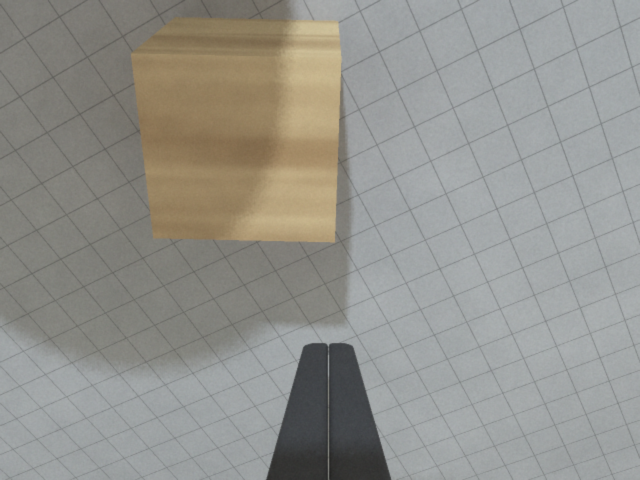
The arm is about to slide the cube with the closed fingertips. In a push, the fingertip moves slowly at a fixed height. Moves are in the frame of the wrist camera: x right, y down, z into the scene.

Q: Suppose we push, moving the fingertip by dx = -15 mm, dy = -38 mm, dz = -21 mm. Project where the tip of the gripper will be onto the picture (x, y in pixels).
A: [256, 179]

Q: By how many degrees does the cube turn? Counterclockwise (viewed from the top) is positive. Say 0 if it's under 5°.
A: 0

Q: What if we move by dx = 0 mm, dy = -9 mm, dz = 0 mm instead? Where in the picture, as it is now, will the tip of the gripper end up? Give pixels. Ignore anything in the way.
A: [328, 310]

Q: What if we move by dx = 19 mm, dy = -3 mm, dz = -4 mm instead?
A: [413, 342]
